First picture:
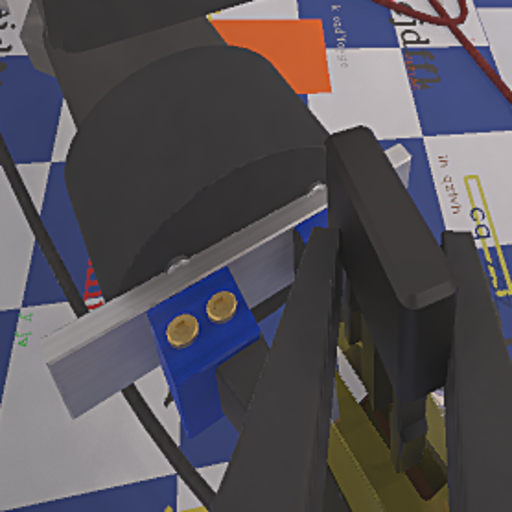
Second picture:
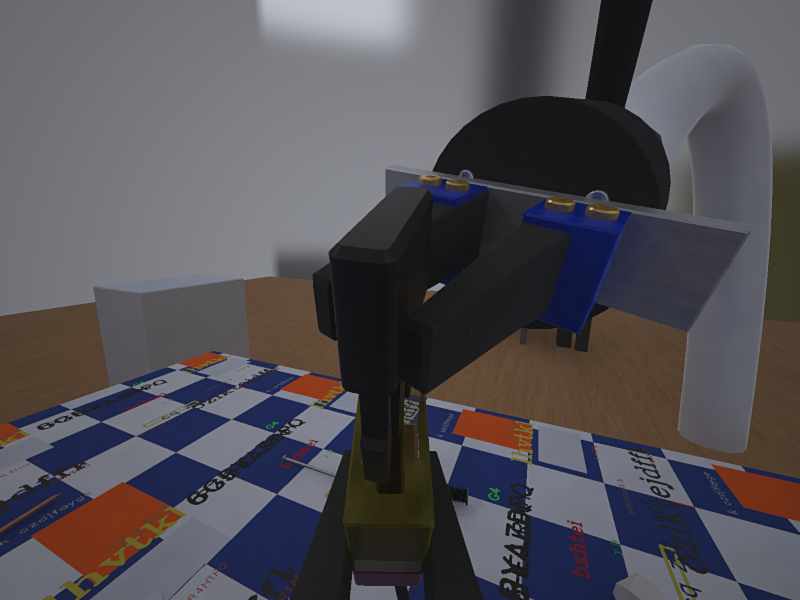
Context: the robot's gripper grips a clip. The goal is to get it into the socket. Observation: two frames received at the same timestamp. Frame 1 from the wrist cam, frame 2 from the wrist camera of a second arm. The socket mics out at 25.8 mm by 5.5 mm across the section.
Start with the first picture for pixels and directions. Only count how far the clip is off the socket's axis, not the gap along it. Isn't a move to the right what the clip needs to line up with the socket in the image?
Yes
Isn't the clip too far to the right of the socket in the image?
No
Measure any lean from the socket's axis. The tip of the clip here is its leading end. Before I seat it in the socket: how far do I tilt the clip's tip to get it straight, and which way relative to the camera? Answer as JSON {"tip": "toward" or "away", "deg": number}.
{"tip": "toward", "deg": 4.1}
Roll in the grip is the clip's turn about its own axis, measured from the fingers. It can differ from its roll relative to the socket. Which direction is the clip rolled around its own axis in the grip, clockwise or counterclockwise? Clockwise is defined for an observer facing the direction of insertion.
Counterclockwise
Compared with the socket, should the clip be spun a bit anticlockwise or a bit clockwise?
anticlockwise
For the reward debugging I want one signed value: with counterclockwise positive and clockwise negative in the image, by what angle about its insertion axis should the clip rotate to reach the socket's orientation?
12.7°
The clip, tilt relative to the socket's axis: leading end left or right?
Left
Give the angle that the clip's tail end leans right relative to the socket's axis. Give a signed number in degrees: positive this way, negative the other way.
2.9
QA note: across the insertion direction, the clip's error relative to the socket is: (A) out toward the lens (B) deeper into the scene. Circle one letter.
B
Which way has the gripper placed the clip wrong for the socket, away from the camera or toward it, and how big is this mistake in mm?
Away from the camera, 1.7 mm.
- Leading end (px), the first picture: (380, 391)
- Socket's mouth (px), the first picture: (387, 413)
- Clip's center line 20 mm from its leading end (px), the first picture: (381, 315)
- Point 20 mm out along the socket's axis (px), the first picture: (381, 330)
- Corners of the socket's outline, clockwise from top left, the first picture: (330, 360), (356, 341), (454, 476), (425, 504)
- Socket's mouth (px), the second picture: (391, 428)
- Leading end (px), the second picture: (390, 428)
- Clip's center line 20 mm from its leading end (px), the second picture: (391, 353)
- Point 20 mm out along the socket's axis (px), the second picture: (392, 364)
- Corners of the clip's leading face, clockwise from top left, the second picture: (393, 386), (411, 390), (387, 485), (363, 479)
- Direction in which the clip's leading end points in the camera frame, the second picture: [-0.02, 0.85, 0.53]
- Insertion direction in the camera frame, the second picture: [-0.03, 0.80, 0.60]
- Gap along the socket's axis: 0.30 cm
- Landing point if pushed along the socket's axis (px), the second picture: (390, 436)
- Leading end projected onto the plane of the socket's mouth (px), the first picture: (381, 403)
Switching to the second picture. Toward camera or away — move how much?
1.9 mm away from the camera.
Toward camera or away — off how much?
1.9 mm toward the camera.
